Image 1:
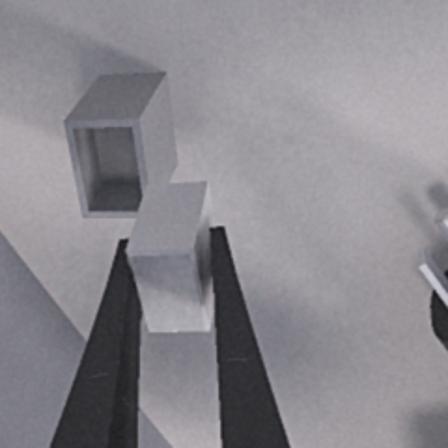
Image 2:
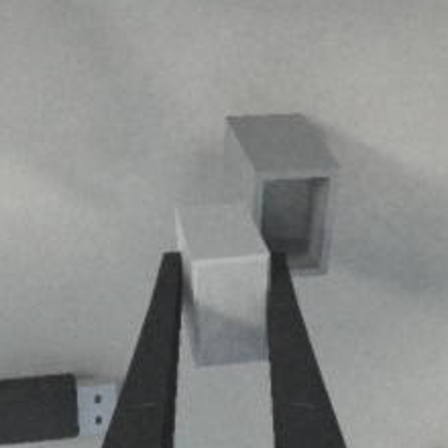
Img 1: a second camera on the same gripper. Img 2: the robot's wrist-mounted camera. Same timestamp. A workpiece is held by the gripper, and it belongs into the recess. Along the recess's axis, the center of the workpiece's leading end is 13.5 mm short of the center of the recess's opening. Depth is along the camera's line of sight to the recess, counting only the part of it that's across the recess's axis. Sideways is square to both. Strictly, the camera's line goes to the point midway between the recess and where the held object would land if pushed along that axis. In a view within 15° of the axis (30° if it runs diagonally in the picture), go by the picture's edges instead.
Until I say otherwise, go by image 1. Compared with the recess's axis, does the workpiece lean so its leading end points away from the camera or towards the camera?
towards
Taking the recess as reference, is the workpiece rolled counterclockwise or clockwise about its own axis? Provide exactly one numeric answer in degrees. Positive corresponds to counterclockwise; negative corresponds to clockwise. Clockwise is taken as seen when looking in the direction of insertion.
2
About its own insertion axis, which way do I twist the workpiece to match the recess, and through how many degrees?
Clockwise, through 2 degrees.
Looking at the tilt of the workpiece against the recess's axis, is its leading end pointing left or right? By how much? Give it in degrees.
left, 5 degrees
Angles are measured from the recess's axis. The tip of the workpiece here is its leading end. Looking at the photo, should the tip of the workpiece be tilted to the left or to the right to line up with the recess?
To the right.
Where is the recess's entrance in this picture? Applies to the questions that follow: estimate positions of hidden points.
[109, 170]
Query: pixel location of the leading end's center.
[186, 221]
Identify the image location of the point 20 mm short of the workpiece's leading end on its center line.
[168, 294]
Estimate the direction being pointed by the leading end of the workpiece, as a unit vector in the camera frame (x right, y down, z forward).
[0.15, -0.63, 0.76]
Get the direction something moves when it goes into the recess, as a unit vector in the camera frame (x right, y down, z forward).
[0.20, -0.56, 0.80]
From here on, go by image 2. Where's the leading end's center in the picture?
[210, 254]
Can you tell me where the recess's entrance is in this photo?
[293, 226]
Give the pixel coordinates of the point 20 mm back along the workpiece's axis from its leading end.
[232, 314]
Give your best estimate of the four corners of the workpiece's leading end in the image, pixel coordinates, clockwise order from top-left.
[178, 209], [240, 204], [240, 296], [182, 301]
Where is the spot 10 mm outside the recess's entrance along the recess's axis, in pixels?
[308, 254]
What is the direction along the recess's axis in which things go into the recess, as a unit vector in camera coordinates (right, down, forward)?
[-0.20, -0.54, 0.82]
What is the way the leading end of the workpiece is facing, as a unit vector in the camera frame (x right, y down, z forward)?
[-0.17, -0.46, 0.87]
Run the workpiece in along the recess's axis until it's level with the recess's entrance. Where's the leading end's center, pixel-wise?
[196, 214]
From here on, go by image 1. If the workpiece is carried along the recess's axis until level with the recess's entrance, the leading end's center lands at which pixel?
[199, 186]
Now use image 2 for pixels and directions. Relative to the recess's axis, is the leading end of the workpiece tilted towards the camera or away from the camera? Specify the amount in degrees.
away, 6 degrees
